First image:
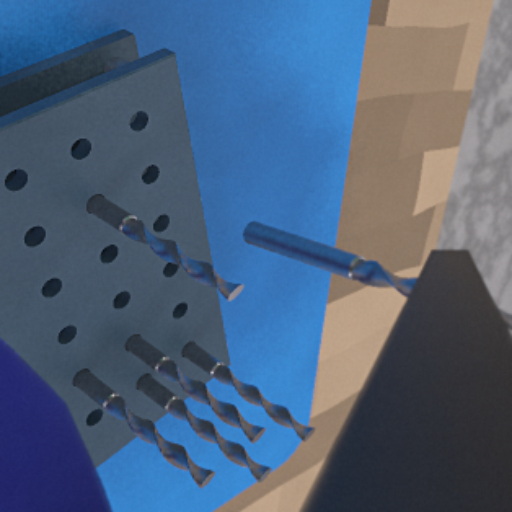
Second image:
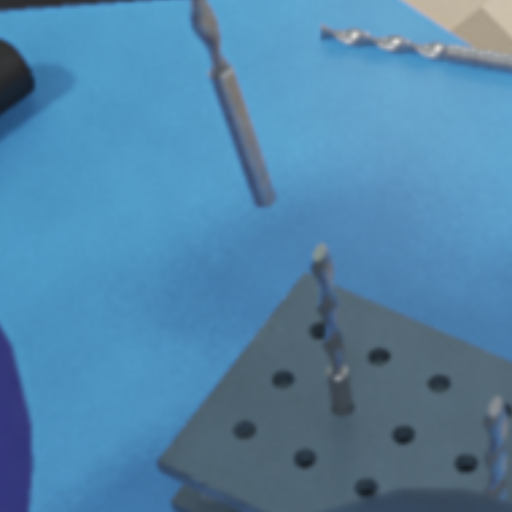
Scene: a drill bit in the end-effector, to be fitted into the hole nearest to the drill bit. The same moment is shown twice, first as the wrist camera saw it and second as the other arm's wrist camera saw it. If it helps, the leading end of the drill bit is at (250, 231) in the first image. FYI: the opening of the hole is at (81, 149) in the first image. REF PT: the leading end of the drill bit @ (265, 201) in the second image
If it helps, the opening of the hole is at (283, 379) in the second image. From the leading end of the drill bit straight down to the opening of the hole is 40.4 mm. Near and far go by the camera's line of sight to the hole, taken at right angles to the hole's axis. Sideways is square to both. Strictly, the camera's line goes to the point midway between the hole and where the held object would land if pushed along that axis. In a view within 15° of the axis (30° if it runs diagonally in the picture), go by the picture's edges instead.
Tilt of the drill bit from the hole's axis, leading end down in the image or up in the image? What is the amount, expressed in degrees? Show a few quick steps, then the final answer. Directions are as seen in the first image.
Leading end at (250, 231)
30 mm back along its center line: (395, 281)
If it were straight, that would be at (395, 315)
The difference has a component of 28.9 px up in the image
At about 7.16 px/mm, that's 28.9 / 7.16 = 4.0 mm
Its rear end leans asin(4.0 / 30) = 8° that way, so its leading end points down in the image
Answer: down, 8°
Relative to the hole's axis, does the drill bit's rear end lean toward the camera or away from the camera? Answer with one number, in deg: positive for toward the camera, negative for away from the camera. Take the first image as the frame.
8
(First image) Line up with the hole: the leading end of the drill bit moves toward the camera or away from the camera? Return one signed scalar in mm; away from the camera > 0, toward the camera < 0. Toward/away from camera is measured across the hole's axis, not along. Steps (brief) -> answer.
The first image: leading end at (250, 231), hole at (81, 149)
The second image: leading end at (265, 201), hole at (283, 379)
Let g be the gap along the axis, d the offset away from the first image's camera, and s the offset downward in the first image
s ≈ -2.3 mm
In the first image it looks 27.9 mm out along the axis: 0.64 g + 0.77 d + 0.01 s = 27.9
In the second image it looks 2.8 mm across the axis (right is positive): 1.0 d - 0.09 s = 2.8
Solving: g = 40.5 mm, d = 2.6 mm
Answer: -2.6
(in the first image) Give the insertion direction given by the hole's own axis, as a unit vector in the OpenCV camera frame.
[-0.80, -0.36, 0.48]
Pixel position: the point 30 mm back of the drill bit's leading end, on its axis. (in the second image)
(204, 25)
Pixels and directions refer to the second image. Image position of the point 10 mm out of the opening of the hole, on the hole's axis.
(275, 343)
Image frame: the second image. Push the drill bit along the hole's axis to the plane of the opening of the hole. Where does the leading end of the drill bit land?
(297, 367)
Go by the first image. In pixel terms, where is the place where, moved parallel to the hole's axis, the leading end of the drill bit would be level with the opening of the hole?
(98, 144)
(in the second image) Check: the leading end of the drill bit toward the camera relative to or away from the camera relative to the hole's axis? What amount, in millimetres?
away, 2.1 mm
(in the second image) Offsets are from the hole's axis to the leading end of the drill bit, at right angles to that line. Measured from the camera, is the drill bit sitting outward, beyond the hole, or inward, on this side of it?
Outward
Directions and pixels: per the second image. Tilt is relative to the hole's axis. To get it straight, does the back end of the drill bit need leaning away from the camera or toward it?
Toward the camera
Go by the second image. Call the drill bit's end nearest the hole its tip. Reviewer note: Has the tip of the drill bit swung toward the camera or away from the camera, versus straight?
The tip has swung 8° toward the camera.
